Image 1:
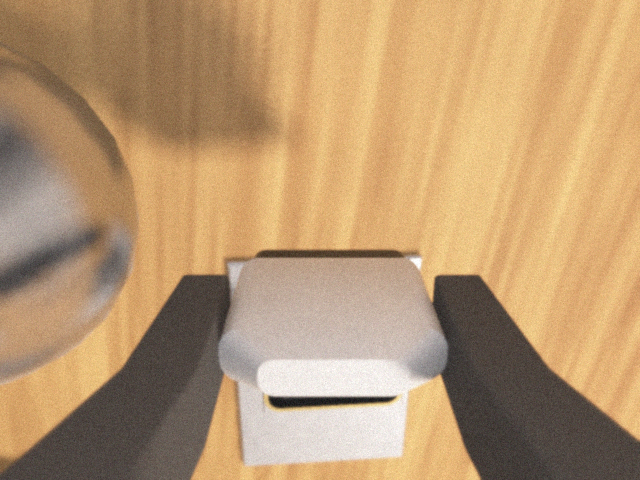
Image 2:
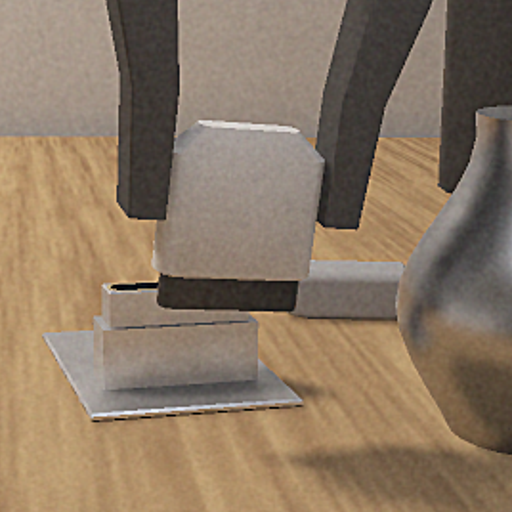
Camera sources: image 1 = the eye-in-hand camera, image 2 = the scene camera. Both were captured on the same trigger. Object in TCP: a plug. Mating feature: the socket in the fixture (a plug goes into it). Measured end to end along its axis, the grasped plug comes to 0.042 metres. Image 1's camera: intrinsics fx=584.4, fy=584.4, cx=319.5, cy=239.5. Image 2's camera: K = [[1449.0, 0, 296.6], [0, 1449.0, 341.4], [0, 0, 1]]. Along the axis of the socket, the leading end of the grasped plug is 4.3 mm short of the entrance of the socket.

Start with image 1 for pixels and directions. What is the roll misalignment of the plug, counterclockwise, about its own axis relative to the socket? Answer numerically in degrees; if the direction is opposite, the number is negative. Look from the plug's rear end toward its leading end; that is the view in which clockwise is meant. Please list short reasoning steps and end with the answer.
Across its leading end, its midline runs from (254, 263) to (404, 263)
Matched to the socket, that would run from (254, 263) to (404, 263)
So it's rolled about 0°
So: 0
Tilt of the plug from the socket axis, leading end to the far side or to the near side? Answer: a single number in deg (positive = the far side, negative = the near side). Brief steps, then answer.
If it were straight, the plug would be seen about 30° from end-on
It's seen about 24° from end-on
Its rear end leans 30 - 24 = 6° to the near side, so its leading end points to the far side
So: 6
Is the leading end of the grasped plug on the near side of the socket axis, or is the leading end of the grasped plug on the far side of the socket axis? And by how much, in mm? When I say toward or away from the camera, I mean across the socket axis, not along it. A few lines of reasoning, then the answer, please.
Image 1: leading end at (329, 263), socket at (333, 395)
Image 2: leading end at (226, 306), socket at (175, 284)
Let g be the gap along the axis, d the offset away from image 1's camera, and s the offset to the right in image 1
s ≈ 3.9 mm
In image 1 it looks -27.1 mm out along the axis: 0.68 g + 0.73 d - 0.01 s = -27.1
In image 2 it looks -4.8 mm out along the axis: 0.97 g + 0.21 d - 0.08 s = -4.8
Solving: g = 4.3 mm, d = -41.0 mm
So: Near side, 41.0 mm
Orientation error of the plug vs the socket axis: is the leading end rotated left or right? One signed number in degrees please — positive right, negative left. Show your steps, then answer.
Leading end at (329, 263)
30 mm back along its center line: (332, 337)
If it were straight, that would be at (346, 351)
The difference has a component of 11.7 px left
At about 5.98 px/mm, that's 11.7 / 5.98 = 2.0 mm
Its rear end leans asin(2.0 / 30) = 4° that way, so its leading end points right
So: 4
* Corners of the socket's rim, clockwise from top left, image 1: (267, 387), (399, 380), (397, 402), (268, 409)
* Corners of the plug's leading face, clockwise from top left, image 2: (154, 299), (289, 303), (297, 312), (160, 309)
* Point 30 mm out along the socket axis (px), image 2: (176, 166)
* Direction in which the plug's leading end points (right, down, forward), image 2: [-0.13, 0.94, 0.33]
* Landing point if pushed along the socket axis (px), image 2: (226, 324)
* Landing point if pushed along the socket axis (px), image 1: (327, 253)
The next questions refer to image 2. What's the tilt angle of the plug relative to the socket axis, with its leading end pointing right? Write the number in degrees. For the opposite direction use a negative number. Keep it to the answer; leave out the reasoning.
-6
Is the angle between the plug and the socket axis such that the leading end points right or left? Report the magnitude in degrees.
Left, 6°
